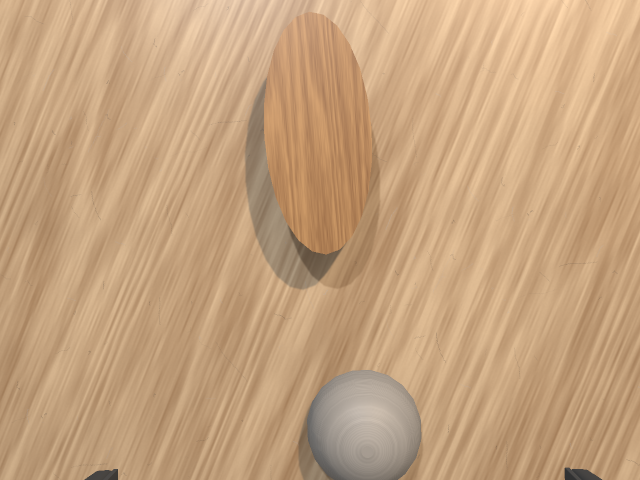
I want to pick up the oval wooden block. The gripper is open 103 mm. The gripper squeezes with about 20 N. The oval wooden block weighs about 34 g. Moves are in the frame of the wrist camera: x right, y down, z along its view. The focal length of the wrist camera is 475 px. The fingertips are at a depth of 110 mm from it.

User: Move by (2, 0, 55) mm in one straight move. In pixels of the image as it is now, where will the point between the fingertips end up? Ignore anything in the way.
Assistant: (336, 397)

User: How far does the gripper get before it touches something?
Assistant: All the way

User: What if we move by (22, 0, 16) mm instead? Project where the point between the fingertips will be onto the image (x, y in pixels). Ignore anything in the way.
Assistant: (417, 447)
